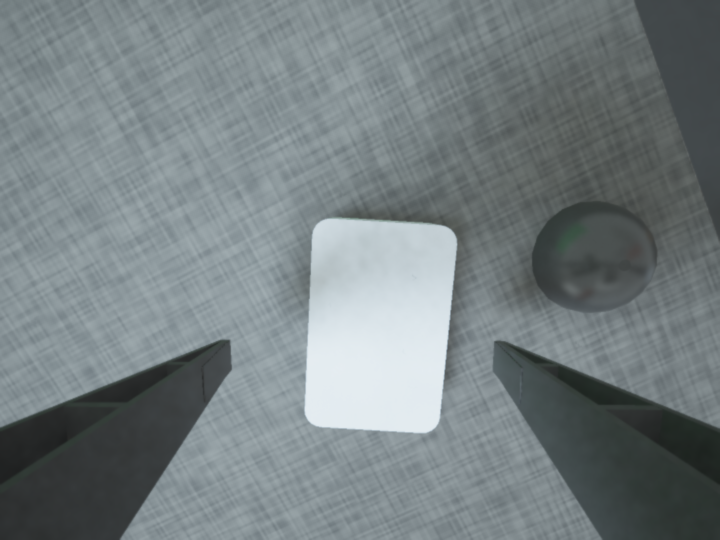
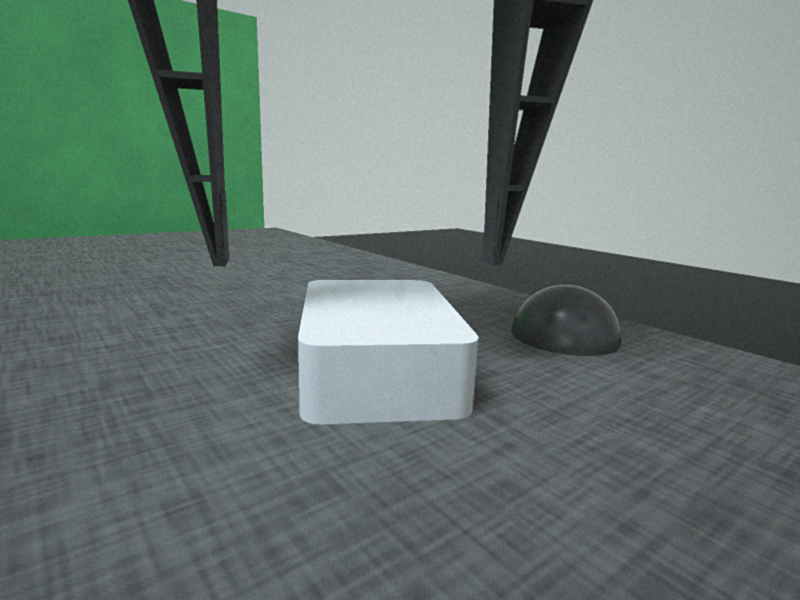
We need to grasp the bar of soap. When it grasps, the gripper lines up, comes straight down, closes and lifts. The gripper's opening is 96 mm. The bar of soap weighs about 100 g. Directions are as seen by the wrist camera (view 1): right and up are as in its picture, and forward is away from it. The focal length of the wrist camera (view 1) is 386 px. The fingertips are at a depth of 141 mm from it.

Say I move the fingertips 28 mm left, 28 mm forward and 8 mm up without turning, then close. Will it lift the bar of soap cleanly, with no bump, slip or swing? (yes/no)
no
